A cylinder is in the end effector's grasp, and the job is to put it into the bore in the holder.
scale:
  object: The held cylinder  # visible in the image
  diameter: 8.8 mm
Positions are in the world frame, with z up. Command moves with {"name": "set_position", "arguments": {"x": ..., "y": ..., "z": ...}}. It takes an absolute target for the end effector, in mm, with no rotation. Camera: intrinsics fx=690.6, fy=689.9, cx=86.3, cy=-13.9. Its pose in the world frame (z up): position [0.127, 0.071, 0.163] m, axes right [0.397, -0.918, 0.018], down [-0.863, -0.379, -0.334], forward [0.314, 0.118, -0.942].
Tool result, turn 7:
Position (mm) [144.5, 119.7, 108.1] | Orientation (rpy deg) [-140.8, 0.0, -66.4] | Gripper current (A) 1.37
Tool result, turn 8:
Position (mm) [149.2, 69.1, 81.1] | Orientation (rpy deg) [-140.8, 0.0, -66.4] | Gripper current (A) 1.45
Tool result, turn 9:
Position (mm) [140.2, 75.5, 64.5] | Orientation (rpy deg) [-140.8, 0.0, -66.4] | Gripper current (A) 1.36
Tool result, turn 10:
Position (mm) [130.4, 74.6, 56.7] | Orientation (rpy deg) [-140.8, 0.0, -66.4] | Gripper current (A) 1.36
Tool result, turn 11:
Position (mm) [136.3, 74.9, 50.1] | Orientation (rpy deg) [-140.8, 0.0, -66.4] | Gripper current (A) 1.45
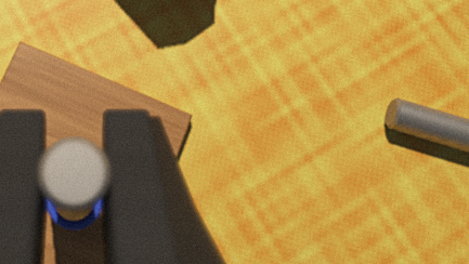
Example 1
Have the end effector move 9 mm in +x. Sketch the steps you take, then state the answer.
Now at [136.3, 74.9, 50.1]
Move by [9.0, 0.0, 0.0]
x: 136.3 + 9.0 = 145.3
y: 74.9 + 0.0 = 74.9
z: 50.1 + 0.0 = 50.1
Final answer: {"name": "set_position", "arguments": {"x": 145.3, "y": 74.9, "z": 50.1}}
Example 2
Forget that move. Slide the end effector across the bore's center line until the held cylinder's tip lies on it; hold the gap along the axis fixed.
{"name": "set_position", "arguments": {"x": 136.4, "y": 74.9, "z": 50.1}}
